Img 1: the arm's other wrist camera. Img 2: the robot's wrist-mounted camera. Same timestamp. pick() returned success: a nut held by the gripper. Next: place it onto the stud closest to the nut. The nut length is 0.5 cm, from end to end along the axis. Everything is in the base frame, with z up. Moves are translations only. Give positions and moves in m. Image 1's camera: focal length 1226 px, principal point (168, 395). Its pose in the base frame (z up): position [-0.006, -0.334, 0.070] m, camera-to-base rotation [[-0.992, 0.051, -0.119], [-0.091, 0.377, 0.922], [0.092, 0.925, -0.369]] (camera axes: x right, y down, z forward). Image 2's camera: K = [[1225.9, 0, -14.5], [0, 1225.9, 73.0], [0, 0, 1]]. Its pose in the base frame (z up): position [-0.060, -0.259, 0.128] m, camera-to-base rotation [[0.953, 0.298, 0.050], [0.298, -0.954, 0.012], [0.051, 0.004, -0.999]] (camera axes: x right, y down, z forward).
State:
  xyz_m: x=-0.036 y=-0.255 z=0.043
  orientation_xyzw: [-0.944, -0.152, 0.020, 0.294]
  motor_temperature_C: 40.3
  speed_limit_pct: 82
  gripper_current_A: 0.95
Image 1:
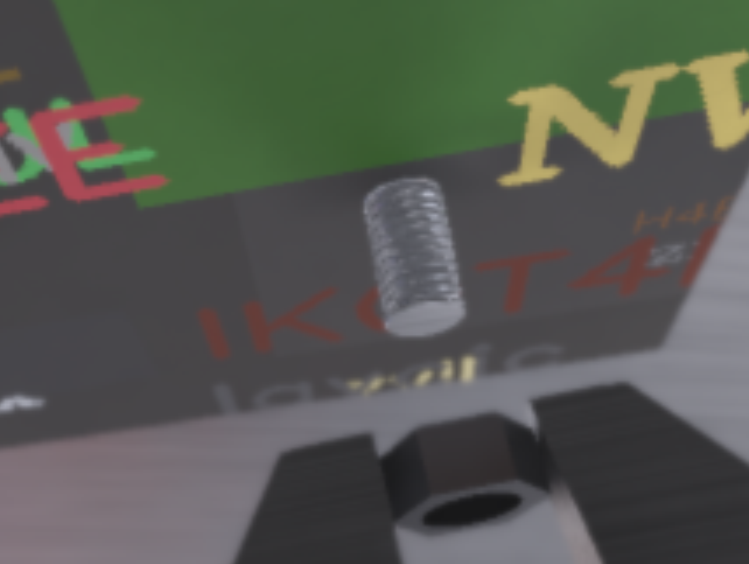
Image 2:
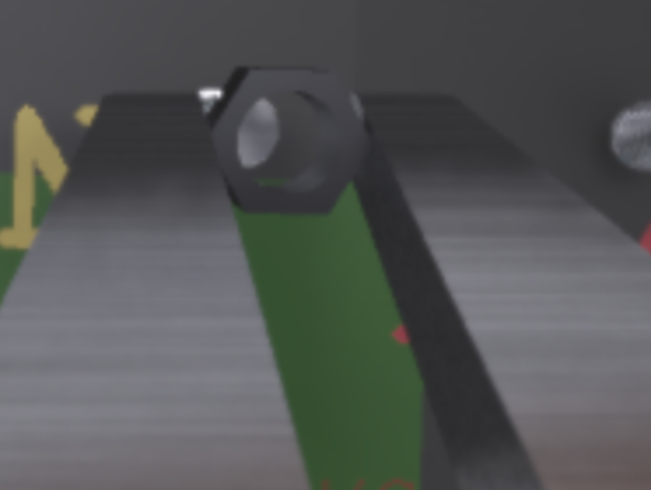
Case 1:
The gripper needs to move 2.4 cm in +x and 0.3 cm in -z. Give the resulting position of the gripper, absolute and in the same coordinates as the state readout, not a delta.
x=-0.012 y=-0.255 z=0.040
